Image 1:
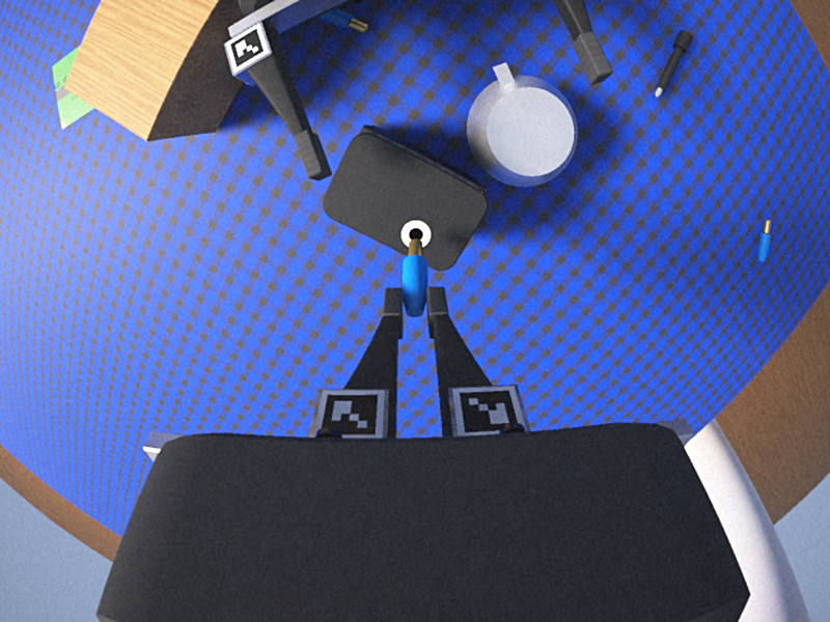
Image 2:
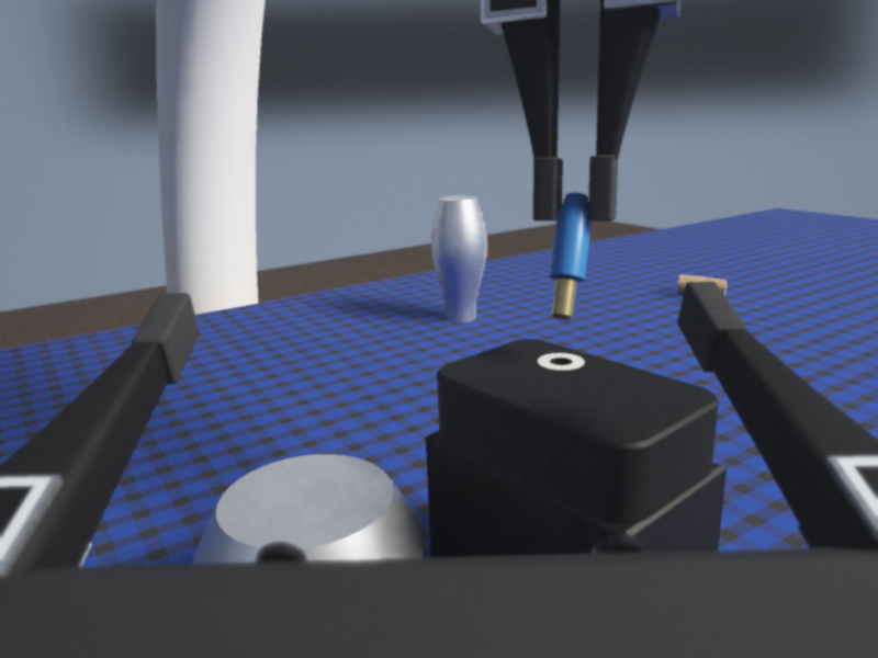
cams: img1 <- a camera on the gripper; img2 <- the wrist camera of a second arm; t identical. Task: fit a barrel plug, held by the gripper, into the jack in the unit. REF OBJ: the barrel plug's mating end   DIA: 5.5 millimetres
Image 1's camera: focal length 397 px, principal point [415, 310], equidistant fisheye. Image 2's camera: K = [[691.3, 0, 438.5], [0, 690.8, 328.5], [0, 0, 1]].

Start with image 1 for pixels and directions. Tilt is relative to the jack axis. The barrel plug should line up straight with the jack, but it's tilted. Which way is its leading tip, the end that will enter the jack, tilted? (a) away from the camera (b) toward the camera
b
